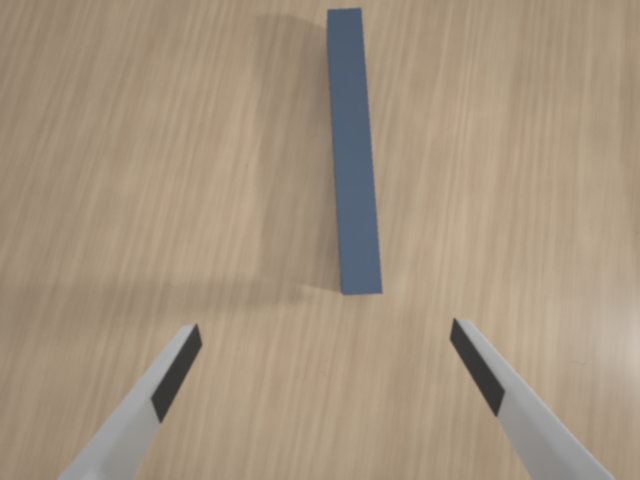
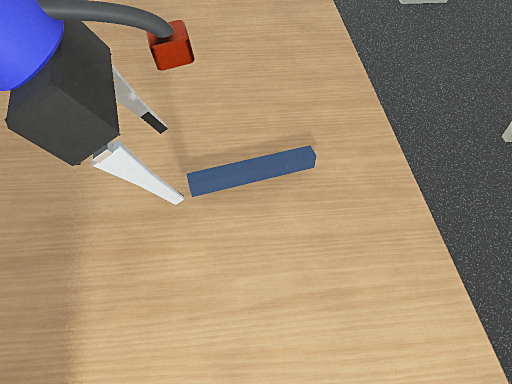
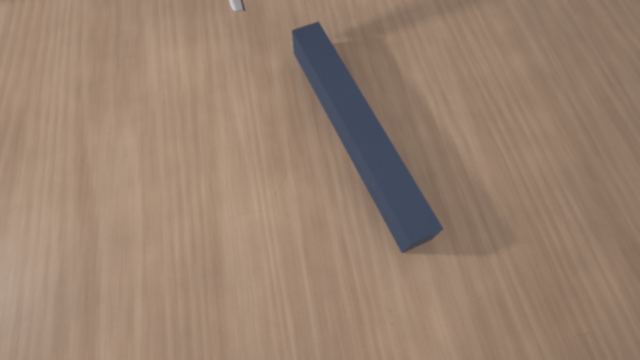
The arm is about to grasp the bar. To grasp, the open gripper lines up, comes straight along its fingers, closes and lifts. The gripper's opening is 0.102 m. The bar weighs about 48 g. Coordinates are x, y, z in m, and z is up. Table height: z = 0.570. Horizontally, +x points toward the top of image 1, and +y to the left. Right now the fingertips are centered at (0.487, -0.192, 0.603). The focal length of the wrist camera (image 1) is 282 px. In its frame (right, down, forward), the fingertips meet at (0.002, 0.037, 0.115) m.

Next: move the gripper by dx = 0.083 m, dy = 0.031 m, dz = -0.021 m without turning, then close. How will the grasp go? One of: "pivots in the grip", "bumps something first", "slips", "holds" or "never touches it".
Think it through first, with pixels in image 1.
Open fingertips: (166, 160) and (362, 154)
Their height above the table: 0.012 m
Way in: a finger hits the bar at (366, 169).
Answer: bumps something first

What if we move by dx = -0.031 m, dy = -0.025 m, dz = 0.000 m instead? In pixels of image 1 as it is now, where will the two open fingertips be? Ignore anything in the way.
(260, 414) and (520, 409)

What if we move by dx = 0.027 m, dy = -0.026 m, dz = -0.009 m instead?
(270, 267) and (497, 261)
